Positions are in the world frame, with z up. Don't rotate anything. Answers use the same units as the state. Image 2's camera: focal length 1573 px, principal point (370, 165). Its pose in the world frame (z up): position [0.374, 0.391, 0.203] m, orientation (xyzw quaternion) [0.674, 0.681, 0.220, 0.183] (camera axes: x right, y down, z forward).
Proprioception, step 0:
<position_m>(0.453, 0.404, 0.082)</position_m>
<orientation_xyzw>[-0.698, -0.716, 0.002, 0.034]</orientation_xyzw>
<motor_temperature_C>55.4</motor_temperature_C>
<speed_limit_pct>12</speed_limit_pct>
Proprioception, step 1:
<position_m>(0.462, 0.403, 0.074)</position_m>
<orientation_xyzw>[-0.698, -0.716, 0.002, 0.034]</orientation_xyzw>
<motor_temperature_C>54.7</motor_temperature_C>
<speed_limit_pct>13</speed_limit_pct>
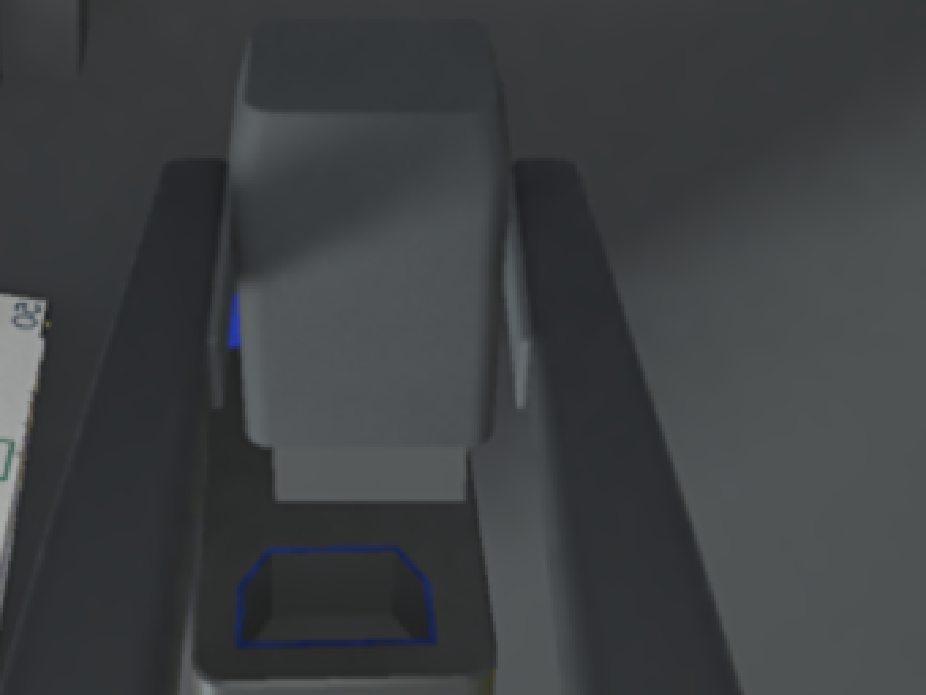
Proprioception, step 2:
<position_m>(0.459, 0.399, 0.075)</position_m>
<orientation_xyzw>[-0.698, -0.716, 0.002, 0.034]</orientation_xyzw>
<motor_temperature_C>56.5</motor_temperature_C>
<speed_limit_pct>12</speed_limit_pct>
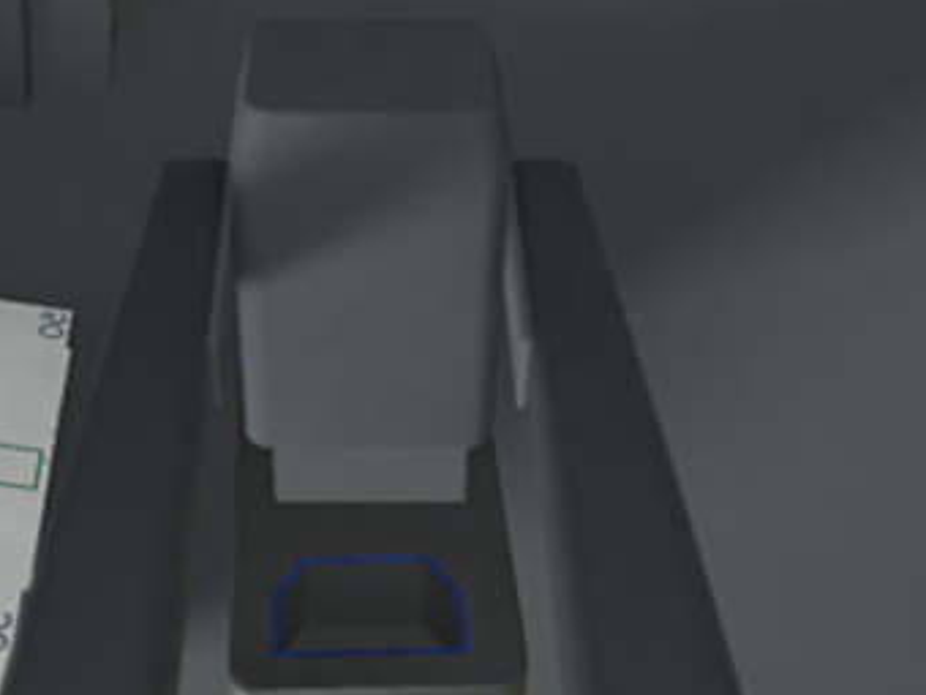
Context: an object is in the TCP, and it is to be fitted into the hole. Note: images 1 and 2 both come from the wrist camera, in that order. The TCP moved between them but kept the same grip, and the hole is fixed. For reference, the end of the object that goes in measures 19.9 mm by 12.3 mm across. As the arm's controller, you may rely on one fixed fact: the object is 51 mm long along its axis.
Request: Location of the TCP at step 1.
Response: (0.462, 0.403, 0.074)
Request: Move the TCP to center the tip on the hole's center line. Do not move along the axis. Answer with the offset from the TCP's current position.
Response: (0.000, 0.000, 0.003)
